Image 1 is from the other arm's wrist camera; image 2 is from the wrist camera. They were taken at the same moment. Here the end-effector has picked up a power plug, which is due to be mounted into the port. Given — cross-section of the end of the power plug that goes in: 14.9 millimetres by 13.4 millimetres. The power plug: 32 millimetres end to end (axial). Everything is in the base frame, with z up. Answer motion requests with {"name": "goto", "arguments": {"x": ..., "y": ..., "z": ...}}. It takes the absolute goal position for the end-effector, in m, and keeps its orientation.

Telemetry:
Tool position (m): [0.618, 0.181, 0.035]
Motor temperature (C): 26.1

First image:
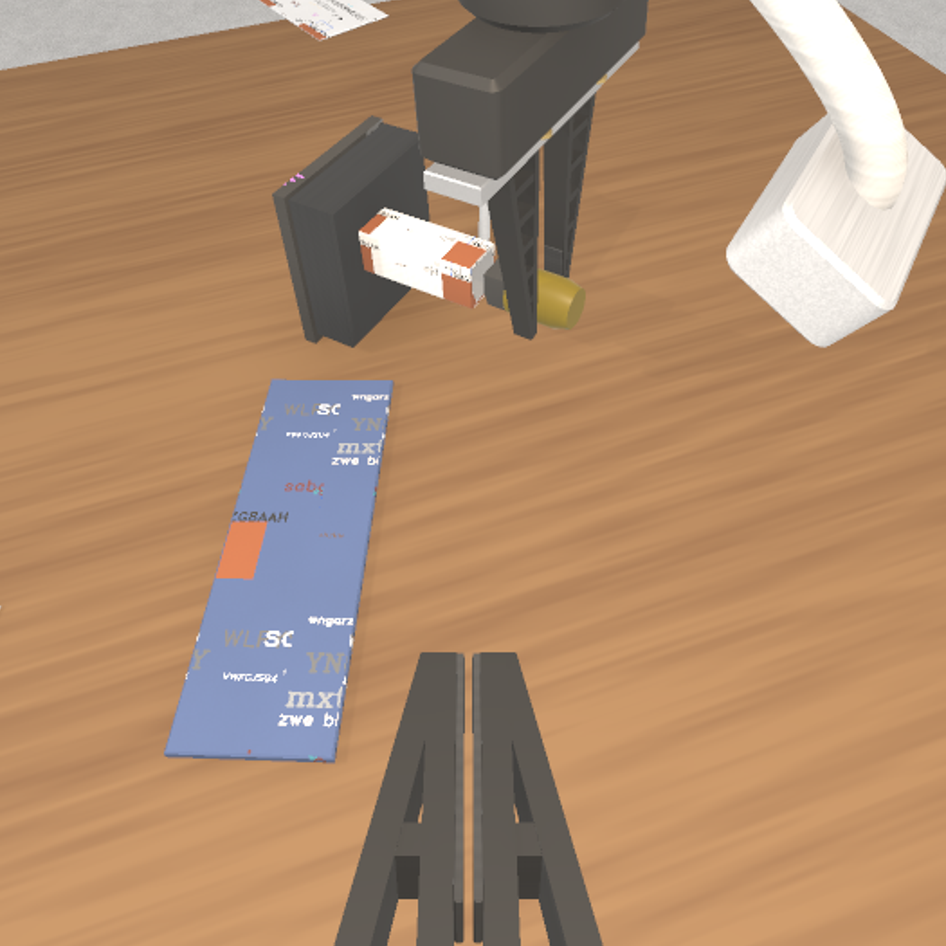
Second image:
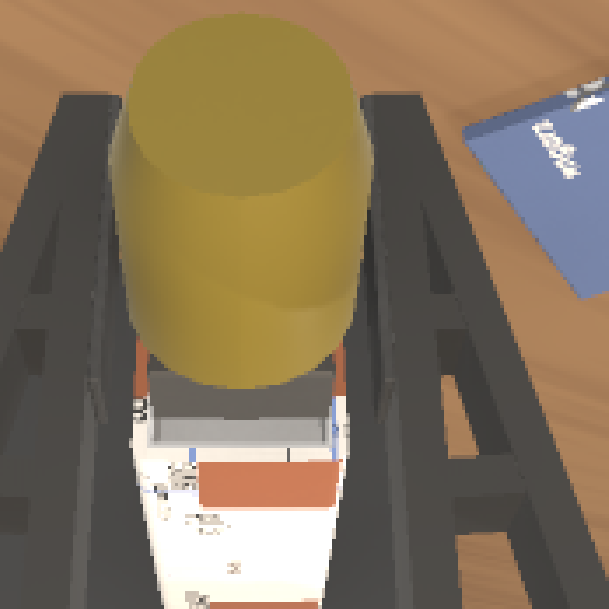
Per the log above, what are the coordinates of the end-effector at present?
[0.618, 0.181, 0.035]
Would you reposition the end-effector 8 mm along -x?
{"name": "goto", "arguments": {"x": 0.610, "y": 0.181, "z": 0.035}}
